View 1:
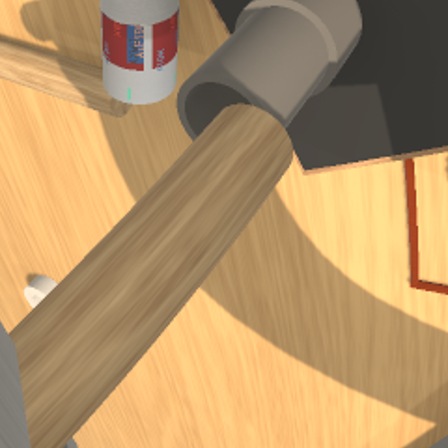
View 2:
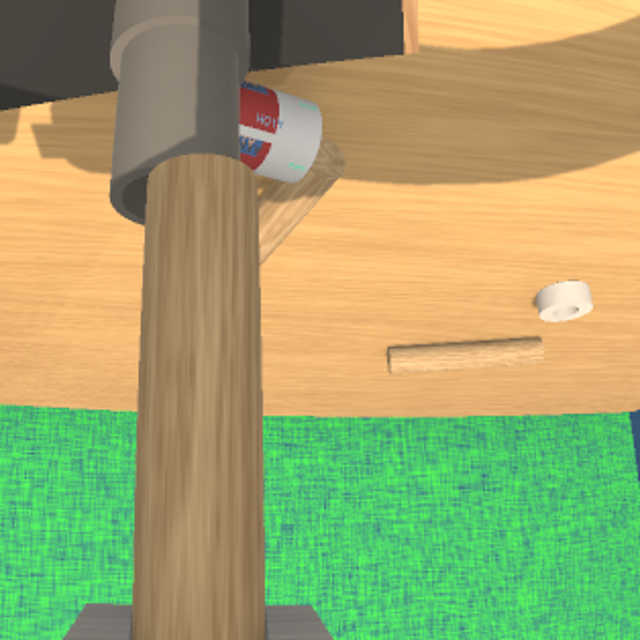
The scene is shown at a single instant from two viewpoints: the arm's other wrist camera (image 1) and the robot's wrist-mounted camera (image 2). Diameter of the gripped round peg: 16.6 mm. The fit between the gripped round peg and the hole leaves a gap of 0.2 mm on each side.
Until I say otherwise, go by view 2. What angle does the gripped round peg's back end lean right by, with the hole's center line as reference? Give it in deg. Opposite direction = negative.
0
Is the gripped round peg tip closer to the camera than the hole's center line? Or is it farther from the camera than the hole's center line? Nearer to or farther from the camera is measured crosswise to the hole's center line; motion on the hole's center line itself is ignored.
Closer
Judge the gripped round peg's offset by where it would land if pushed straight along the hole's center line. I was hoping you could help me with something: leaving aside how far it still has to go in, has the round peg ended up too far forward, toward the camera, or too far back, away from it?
forward
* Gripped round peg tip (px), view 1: (253, 141)
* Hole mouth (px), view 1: (222, 120)
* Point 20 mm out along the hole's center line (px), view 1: (165, 185)
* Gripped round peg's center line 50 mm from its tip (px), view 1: (87, 334)
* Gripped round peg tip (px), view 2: (202, 183)
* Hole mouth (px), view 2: (175, 200)
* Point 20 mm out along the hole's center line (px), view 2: (171, 319)
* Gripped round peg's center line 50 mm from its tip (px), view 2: (199, 524)
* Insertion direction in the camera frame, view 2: [0.00, -0.91, 0.42]
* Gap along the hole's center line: 0.2 mm
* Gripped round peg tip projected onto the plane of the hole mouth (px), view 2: (202, 182)
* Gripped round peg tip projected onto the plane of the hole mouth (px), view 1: (253, 141)
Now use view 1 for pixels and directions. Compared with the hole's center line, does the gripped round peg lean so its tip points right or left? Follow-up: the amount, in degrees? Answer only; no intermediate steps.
0°
